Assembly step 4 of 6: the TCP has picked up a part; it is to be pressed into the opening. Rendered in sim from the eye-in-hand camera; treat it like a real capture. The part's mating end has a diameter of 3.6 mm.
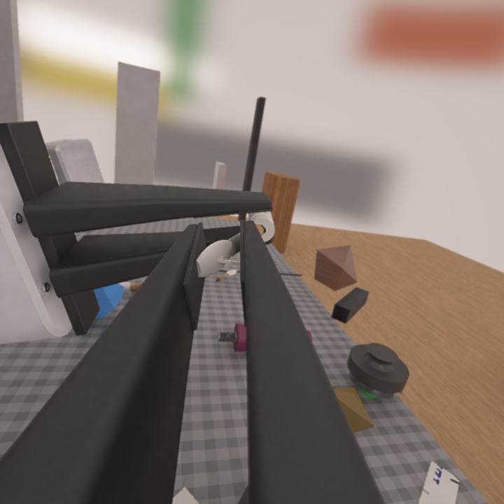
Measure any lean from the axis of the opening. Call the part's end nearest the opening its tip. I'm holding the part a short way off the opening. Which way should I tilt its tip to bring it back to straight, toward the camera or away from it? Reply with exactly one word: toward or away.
toward

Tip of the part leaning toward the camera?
No

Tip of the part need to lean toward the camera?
Yes

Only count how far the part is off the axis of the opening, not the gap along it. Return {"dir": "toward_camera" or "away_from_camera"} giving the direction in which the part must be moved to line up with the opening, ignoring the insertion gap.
{"dir": "away_from_camera"}

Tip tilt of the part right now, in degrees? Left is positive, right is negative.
-28°
